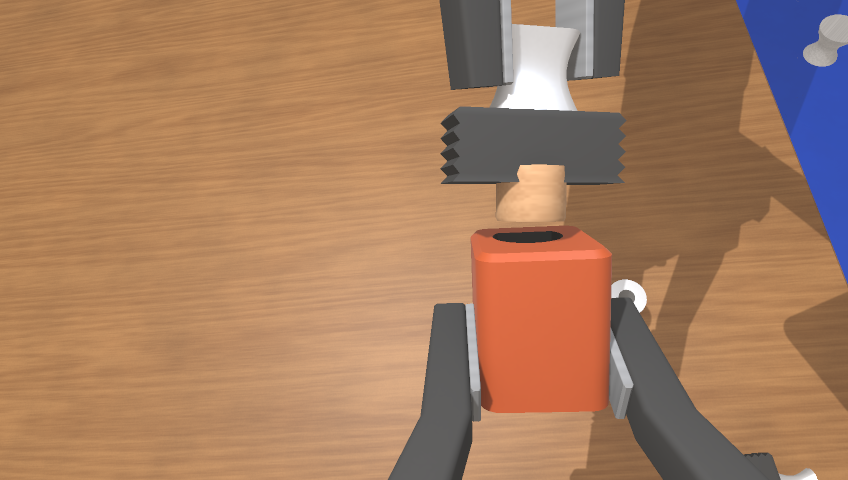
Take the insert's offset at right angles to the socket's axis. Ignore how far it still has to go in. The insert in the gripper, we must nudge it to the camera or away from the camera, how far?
Away from the camera, 4.1 mm.

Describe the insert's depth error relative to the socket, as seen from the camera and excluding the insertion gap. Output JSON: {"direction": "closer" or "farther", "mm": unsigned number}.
{"direction": "closer", "mm": 4.1}

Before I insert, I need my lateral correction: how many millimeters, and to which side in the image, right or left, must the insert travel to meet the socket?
0.6 mm, left

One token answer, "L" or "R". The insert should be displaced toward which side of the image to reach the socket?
L

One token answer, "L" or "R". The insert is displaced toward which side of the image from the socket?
R

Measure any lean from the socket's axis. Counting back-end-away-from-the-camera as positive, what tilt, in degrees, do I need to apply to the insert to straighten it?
-8 degrees
